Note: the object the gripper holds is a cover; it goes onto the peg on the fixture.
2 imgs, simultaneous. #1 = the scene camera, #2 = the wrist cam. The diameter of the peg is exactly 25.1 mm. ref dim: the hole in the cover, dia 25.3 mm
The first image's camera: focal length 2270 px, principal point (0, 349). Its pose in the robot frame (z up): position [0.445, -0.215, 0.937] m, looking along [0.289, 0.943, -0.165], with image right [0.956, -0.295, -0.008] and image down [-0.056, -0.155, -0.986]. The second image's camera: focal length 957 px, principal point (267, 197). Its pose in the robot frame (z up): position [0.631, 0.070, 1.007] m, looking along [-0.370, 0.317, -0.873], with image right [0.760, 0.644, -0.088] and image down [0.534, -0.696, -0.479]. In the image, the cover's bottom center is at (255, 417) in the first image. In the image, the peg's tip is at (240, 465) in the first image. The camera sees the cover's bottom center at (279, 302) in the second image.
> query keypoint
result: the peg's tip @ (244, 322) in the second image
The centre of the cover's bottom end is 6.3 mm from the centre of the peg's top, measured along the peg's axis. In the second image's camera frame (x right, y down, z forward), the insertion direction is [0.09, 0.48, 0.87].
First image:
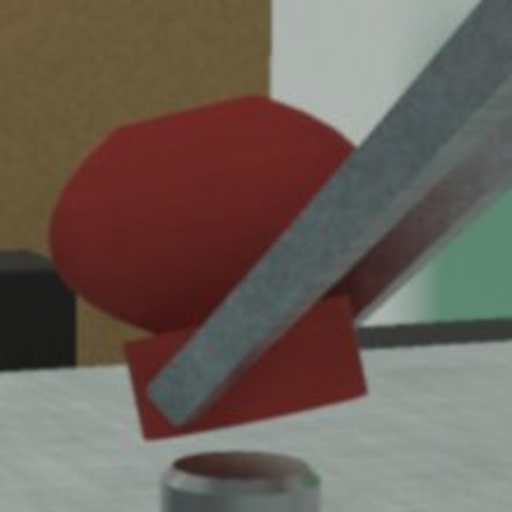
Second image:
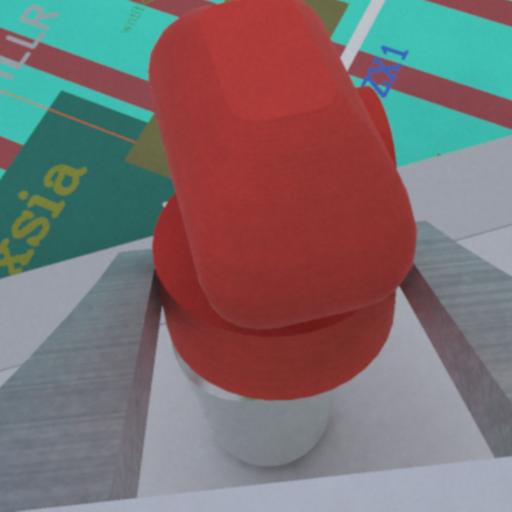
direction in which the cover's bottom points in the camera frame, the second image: [0.05, 0.69, 0.72]
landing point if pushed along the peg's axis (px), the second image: (282, 317)
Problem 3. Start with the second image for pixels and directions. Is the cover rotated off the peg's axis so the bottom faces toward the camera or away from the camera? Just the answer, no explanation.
toward
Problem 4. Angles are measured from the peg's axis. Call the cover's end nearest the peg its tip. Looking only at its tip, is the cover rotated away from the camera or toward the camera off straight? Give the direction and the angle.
Toward the camera, 14°
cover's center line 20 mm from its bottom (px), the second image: (274, 216)
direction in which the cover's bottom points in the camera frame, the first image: [0.21, 0.98, -0.01]
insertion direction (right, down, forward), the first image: [0.01, 0.99, 0.16]
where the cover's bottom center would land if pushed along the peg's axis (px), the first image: (254, 457)
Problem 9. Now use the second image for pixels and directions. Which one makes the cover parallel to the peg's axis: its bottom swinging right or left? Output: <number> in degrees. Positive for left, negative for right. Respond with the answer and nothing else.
-6
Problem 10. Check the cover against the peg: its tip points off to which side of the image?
Left
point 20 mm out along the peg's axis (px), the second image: (229, 272)
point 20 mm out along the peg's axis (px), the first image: (241, 337)
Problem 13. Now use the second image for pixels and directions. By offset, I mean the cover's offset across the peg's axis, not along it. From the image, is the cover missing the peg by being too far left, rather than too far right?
No
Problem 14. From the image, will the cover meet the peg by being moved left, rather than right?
Yes
